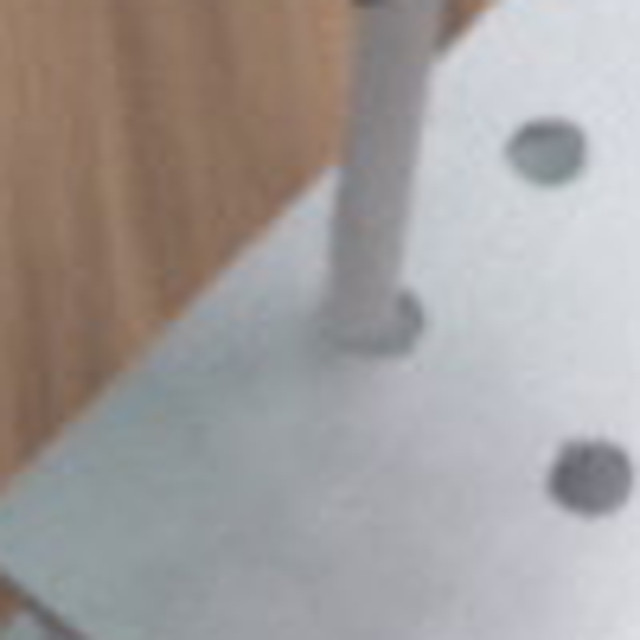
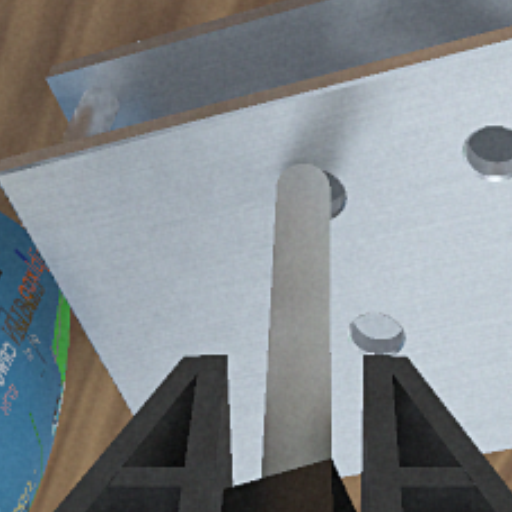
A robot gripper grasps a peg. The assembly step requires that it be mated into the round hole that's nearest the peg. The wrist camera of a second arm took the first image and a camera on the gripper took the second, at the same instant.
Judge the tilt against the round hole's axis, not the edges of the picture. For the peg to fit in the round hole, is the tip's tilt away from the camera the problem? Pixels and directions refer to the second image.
Yes

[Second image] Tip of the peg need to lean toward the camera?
Yes
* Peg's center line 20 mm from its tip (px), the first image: x=380, y=147
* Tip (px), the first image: x=357, y=309
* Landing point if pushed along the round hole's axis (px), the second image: x=304, y=184
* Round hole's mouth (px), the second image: x=315, y=195
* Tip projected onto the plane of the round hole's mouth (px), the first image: x=357, y=314
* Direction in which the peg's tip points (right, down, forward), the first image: [-0.05, 0.62, 0.78]

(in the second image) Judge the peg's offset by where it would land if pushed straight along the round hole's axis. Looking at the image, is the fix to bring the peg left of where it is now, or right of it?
The fix is to bring it right.
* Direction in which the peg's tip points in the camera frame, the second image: [0.00, -0.59, 0.81]
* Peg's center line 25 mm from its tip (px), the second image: x=300, y=302
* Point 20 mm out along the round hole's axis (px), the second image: x=288, y=299

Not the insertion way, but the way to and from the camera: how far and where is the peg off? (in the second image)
1.1 mm too close to the camera
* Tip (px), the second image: x=303, y=187
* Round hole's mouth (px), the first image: x=380, y=320
